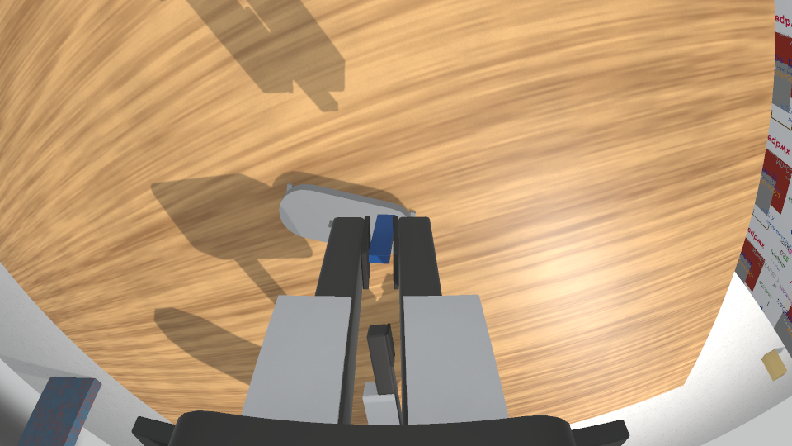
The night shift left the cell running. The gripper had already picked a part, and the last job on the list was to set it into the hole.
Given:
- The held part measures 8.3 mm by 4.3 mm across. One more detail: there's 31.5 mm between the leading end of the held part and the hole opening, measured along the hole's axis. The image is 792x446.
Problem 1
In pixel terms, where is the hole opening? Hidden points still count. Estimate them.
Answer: (336,225)
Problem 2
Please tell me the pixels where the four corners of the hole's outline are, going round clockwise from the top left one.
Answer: (329,219), (345,223), (344,230), (328,227)
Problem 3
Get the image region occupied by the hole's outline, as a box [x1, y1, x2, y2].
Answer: [328, 219, 345, 230]
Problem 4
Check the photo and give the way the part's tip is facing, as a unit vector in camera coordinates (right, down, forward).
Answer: [0.08, -0.53, 0.85]
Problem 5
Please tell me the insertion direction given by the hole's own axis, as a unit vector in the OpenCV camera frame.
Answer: [0.02, -0.59, 0.81]
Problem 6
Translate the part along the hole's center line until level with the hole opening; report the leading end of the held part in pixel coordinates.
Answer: (389,183)
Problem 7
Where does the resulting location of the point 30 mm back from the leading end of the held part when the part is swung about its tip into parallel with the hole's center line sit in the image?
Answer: (383,262)
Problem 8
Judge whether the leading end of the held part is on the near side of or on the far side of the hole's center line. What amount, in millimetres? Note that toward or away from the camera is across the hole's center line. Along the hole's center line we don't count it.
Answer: Near side, 33 mm
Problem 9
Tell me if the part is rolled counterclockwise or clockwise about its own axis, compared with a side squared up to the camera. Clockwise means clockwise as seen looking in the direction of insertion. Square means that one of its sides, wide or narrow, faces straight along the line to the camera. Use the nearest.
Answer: Counterclockwise
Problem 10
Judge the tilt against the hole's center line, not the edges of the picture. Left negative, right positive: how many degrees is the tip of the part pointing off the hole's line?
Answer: 4°
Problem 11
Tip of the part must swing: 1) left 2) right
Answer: 1
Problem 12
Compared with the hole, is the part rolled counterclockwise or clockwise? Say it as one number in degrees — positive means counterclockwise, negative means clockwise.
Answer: +15
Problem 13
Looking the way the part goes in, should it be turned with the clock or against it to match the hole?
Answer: With it
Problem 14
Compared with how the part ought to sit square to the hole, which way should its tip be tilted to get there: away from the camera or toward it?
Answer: Toward it
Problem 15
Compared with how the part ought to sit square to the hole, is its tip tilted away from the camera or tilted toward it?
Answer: Away from the camera
